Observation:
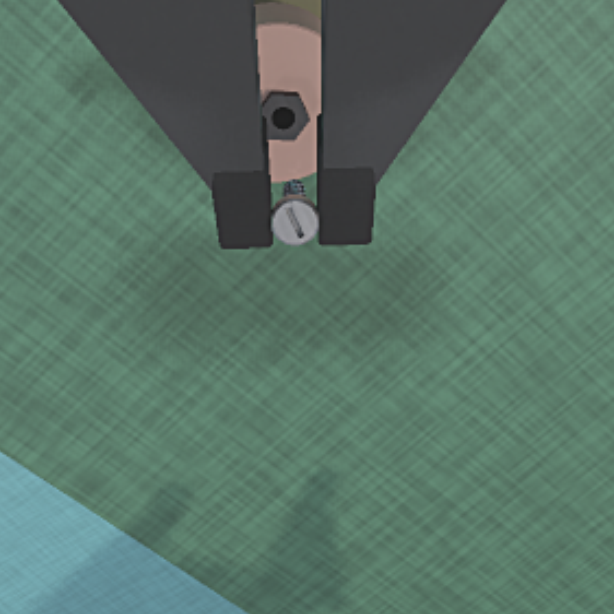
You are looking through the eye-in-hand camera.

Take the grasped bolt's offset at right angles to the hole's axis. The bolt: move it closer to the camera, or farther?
Closer
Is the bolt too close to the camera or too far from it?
Too far
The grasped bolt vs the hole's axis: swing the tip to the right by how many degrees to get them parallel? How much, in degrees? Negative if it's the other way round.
-1
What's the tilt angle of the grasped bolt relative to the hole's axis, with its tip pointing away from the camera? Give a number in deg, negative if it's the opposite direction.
11
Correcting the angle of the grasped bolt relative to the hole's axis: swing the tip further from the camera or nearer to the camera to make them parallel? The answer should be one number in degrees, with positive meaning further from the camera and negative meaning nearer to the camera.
-11
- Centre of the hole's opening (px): (283, 118)
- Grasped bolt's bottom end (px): (294, 189)
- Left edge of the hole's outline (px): (271, 120)
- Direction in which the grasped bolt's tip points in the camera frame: [-0.02, -0.24, 0.97]
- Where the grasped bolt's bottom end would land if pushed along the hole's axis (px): (283, 121)
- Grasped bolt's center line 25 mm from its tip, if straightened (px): (303, 250)
